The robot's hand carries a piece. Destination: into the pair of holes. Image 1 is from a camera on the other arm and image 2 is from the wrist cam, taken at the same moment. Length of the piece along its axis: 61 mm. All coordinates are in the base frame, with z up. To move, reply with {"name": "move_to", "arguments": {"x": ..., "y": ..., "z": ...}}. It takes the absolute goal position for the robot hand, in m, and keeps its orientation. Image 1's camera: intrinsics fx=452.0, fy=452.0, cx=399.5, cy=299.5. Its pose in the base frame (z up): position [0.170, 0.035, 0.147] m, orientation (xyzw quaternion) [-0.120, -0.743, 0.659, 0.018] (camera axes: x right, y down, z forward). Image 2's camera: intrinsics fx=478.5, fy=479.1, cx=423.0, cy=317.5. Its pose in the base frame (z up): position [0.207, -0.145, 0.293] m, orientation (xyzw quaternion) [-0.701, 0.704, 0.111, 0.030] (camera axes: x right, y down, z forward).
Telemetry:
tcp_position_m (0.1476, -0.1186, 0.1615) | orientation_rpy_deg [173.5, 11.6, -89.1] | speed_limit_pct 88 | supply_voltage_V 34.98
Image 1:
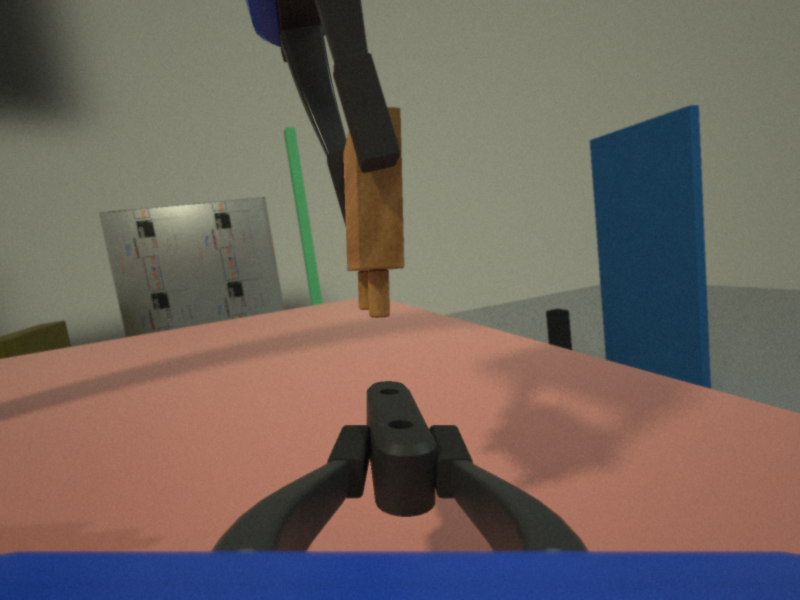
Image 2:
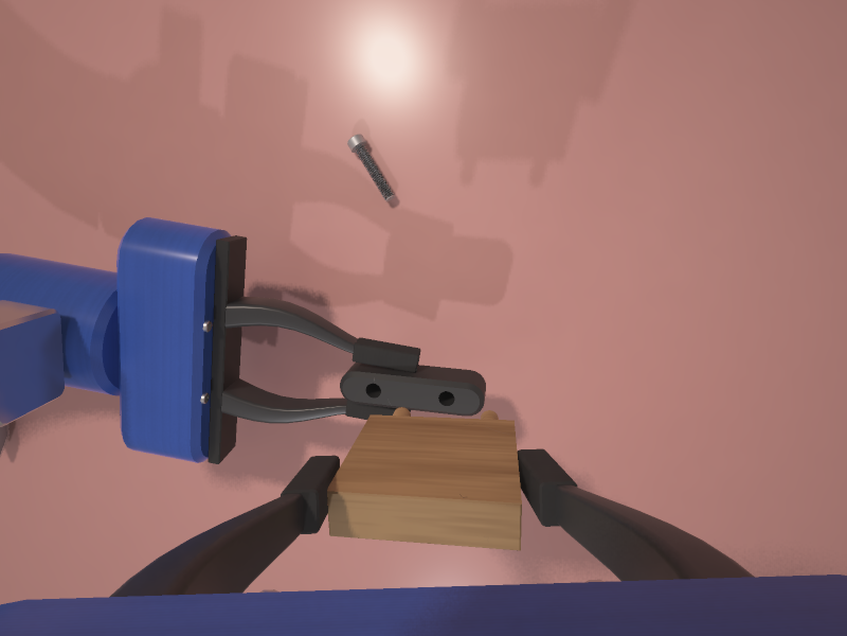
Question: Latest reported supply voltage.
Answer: 34.98 V
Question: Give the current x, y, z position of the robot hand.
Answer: (0.1476, -0.1186, 0.1615)
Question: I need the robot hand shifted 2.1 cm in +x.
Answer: {"name": "move_to", "arguments": {"x": 0.1686, "y": -0.1186, "z": 0.1615}}
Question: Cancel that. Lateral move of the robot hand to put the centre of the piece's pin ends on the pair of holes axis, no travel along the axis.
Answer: {"name": "move_to", "arguments": {"x": 0.1436, "y": -0.0995, "z": 0.1614}}
